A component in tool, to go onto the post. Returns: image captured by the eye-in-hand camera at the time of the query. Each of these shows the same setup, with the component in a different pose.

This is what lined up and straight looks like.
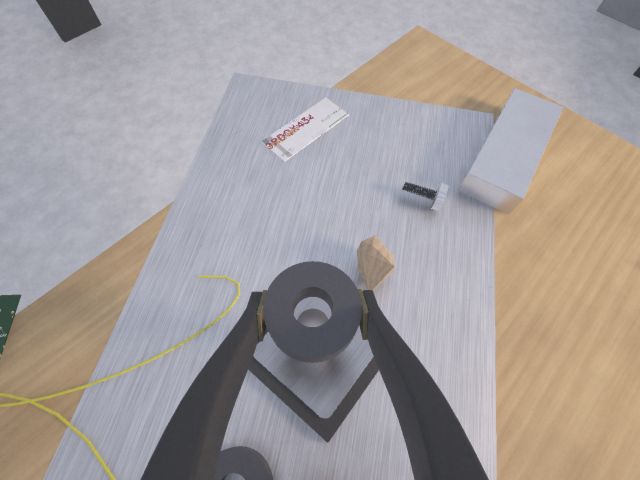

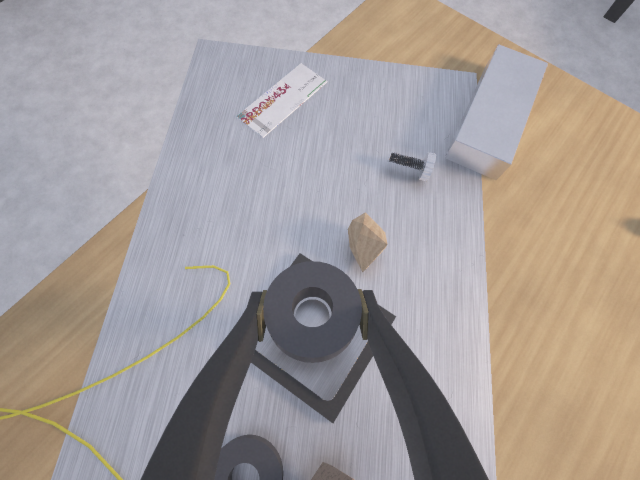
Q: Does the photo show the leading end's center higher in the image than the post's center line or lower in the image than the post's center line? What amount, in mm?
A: lower, 1.7 mm
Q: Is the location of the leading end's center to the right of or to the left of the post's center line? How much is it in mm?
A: left, 0.2 mm
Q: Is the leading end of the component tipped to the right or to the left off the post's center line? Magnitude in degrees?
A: right, 1 degree
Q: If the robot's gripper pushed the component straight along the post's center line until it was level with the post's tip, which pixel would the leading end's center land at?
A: (312, 319)

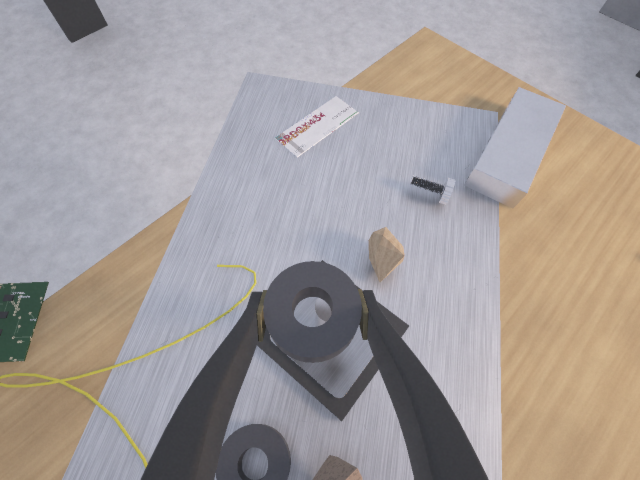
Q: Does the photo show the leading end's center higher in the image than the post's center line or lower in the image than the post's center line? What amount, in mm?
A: lower, 13.0 mm
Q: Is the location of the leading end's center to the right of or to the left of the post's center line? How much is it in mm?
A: left, 10.3 mm
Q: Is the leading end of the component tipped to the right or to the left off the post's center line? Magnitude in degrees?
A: 0 degrees
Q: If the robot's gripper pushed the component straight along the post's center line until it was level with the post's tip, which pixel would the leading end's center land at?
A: (312, 328)
